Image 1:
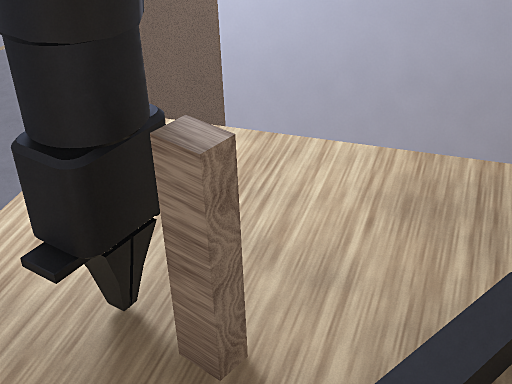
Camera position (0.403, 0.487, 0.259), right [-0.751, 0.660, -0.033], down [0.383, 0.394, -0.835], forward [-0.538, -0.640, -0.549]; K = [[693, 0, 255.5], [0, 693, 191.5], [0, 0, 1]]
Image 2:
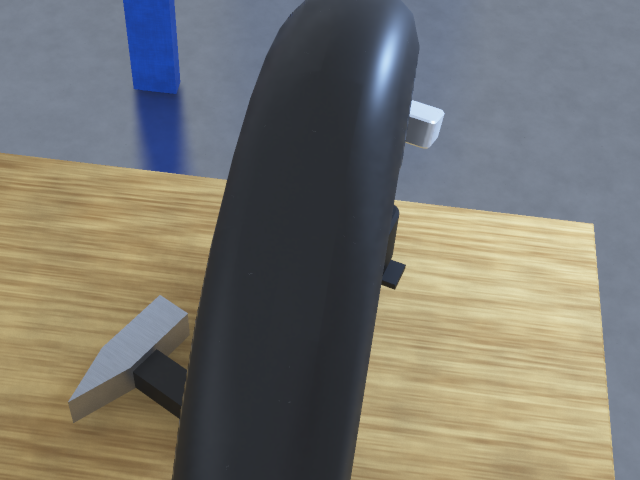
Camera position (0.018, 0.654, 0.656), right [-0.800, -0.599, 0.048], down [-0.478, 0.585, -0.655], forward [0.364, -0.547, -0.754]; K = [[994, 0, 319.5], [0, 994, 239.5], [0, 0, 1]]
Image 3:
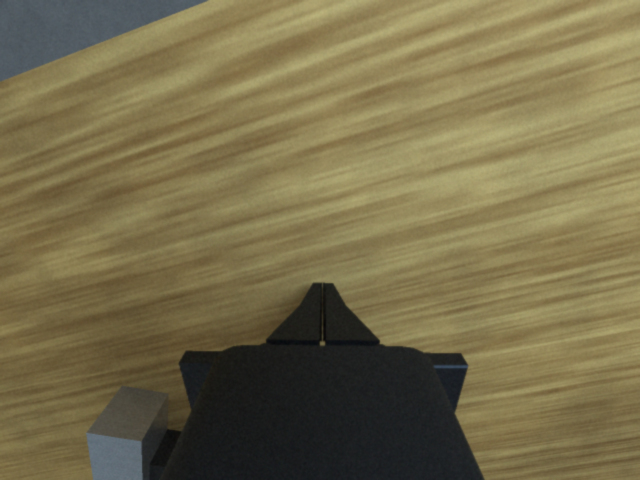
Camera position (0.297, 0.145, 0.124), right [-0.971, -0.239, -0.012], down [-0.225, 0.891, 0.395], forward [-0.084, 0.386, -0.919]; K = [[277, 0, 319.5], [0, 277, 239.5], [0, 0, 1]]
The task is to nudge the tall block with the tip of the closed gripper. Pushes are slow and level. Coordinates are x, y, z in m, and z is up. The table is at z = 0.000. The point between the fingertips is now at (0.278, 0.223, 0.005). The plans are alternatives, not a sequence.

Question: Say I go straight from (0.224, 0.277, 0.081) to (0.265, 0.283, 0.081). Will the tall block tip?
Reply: Yes

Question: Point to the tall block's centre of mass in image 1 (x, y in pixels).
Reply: (204, 256)

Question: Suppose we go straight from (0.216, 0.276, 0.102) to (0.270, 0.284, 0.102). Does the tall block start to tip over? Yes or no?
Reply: Yes

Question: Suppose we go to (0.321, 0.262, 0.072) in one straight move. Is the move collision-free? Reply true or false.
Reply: true

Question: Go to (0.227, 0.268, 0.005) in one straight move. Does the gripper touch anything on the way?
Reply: Yes.

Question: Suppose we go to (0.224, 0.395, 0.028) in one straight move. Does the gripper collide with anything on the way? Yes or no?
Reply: Yes
